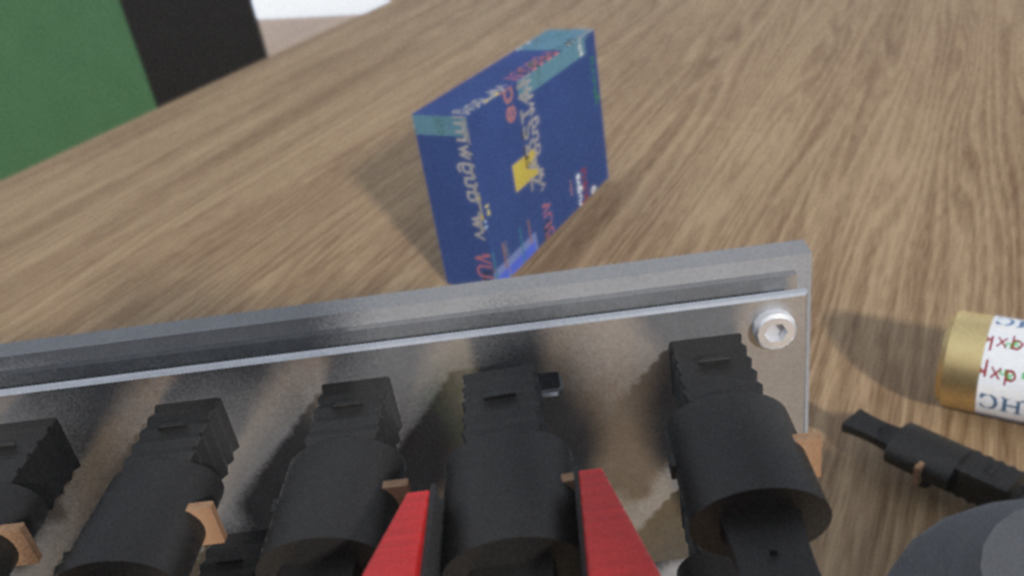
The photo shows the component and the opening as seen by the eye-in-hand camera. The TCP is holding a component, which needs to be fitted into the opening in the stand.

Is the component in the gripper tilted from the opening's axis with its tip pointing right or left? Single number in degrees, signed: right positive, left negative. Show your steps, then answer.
Tip at (503, 375)
30 mm back along its center line: (510, 503)
If it were straight, that would be at (501, 502)
The difference has a component of 8.9 px right
At about 7.38 px/mm, that's 8.9 / 7.38 = 1.2 mm
Its tail end leans asin(1.2 / 30) = 2° that way, so its tip points left
=> -2
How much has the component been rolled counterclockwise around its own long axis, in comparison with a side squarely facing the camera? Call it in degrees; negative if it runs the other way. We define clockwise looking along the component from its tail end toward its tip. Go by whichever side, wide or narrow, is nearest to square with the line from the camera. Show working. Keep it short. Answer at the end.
Across its tip, its midline runs from (480, 378) to (527, 371)
Square to the camera, that would run from (479, 376) to (527, 373)
So it's rolled about 7° counterclockwise
=> 7
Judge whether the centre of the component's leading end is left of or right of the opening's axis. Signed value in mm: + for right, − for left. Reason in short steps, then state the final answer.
Tip at (503, 375), opening at (532, 386)
Gap along the axis ≈ 0.6 mm
Pushed straight in, it lands at (503, 372)
Its miss has a component of 28.3 px left
Scale that way ≈ 6.0 px/mm
Offset = 28.3 / 6.0 = 4.7 mm
=> -4.7
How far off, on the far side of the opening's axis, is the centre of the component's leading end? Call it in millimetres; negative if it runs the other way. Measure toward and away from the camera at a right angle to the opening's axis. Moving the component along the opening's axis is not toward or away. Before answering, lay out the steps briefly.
Tip at (503, 375), opening at (532, 386)
Gap along the axis ≈ 0.6 mm
Pushed straight in, it lands at (503, 372)
Its miss has a component of 13.8 px closer to the camera
Scale that way ≈ 4.92 px/mm
Offset = 13.8 / 4.92 = 2.8 mm
=> -2.8
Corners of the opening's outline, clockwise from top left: (502, 380), (558, 373), (561, 392), (506, 399)
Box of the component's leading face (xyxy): [478, 364, 528, 385]
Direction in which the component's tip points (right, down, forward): [-0.04, -0.49, 0.87]
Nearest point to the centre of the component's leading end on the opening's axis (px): (532, 388)
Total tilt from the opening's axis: 2°
